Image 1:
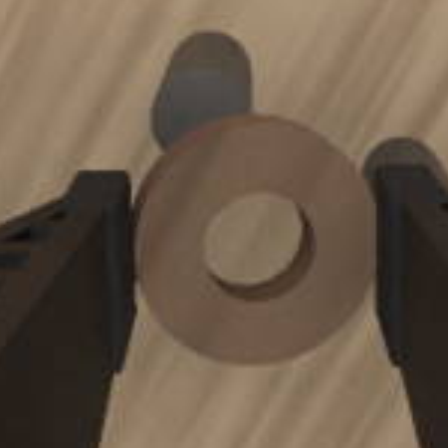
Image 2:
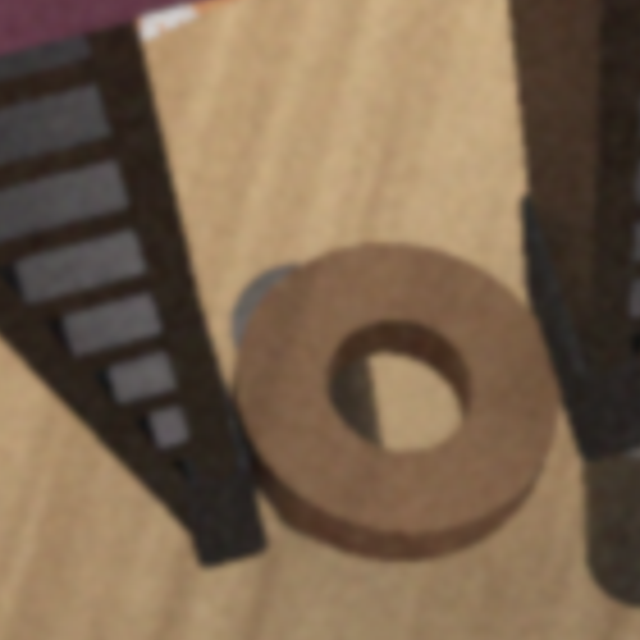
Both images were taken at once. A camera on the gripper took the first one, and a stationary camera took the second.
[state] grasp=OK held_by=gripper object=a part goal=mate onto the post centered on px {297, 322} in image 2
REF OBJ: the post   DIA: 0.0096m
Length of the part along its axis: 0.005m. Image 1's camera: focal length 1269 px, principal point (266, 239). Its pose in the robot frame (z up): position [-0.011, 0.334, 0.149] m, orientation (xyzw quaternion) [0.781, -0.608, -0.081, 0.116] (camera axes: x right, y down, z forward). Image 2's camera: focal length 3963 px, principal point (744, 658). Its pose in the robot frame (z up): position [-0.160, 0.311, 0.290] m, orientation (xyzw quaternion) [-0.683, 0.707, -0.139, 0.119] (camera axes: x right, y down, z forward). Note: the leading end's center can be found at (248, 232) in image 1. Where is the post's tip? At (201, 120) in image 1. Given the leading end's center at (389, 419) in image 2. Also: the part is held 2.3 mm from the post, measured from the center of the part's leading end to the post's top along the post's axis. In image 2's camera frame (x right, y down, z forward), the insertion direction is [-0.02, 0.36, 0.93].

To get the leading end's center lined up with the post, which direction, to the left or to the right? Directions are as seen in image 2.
left
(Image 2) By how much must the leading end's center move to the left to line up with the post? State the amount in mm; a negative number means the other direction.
5
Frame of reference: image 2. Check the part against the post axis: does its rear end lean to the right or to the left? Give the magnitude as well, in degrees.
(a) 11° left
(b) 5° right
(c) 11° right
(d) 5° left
c
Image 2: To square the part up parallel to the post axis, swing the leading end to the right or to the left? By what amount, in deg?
right, 11°
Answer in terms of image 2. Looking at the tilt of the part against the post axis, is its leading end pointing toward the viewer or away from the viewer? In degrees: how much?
toward, 1°
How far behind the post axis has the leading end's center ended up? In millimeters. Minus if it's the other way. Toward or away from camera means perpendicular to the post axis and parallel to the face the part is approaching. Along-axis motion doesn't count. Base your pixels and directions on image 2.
-10
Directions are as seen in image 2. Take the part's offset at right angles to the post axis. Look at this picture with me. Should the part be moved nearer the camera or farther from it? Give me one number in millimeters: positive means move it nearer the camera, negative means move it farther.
-10 mm
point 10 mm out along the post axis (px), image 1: (197, 142)
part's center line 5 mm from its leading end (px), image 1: (259, 247)
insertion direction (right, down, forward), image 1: [-0.02, -0.28, 0.96]
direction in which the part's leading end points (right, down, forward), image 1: [-0.21, -0.27, 0.94]
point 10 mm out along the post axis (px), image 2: (285, 259)
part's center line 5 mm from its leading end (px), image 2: (399, 386)
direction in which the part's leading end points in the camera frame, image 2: [-0.21, 0.40, 0.89]
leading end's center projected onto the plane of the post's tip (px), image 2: (391, 432)
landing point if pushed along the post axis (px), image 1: (248, 225)
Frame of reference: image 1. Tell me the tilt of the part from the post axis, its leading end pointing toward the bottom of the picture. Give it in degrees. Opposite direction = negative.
0
